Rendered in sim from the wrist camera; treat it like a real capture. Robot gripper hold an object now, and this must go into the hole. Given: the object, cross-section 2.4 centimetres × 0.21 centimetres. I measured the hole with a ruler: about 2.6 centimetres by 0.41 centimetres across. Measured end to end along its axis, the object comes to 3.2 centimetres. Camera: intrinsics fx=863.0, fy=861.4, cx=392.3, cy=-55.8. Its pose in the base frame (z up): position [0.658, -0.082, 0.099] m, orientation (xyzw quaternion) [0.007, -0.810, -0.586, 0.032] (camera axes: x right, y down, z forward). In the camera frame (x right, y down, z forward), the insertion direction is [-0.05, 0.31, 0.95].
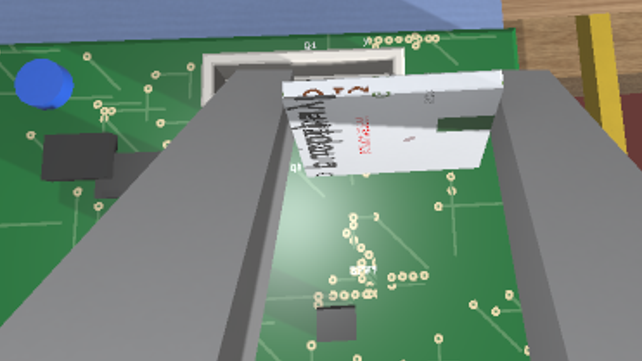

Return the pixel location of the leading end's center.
[392, 165]
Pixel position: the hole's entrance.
[304, 75]
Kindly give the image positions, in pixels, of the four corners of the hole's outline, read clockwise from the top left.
[213, 64], [392, 58], [394, 86], [213, 93]
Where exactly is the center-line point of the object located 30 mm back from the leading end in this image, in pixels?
[392, 90]
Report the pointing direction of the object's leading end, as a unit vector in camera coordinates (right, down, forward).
[0.00, 0.50, 0.87]
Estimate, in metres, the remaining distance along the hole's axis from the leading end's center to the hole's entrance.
Unclear when looking along the axis: about 0.0000 to 0.0110 m. A side view would help.
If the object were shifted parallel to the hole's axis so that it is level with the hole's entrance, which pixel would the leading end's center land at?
[392, 165]
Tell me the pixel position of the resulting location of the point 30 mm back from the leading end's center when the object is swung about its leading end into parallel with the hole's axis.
[406, 145]
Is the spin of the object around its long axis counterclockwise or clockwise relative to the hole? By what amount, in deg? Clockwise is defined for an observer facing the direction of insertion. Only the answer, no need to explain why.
0°
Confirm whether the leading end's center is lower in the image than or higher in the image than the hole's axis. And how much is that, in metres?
lower, 0.0127 m
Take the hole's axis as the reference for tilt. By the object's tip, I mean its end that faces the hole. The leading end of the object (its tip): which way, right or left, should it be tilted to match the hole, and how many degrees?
Left, 3°
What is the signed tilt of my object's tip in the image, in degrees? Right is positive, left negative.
3°
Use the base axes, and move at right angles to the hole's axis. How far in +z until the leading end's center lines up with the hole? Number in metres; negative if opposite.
-0.0132
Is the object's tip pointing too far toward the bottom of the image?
Yes
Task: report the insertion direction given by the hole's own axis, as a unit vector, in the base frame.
[0.00, 1.00, 0.00]
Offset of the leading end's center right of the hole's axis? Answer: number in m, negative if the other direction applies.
+0.0129
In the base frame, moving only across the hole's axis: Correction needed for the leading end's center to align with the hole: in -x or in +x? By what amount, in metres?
+x, 0.0123 m
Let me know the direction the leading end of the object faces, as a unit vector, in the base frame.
[-0.04, 0.98, 0.20]
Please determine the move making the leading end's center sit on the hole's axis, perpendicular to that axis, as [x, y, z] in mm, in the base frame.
[12.3, 0.0, -13.2]
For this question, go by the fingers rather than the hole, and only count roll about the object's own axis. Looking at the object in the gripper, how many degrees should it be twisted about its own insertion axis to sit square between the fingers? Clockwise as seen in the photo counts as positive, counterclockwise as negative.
3°
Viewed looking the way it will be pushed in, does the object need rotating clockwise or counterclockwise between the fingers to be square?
clockwise
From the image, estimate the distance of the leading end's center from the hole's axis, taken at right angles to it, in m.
0.0181 m
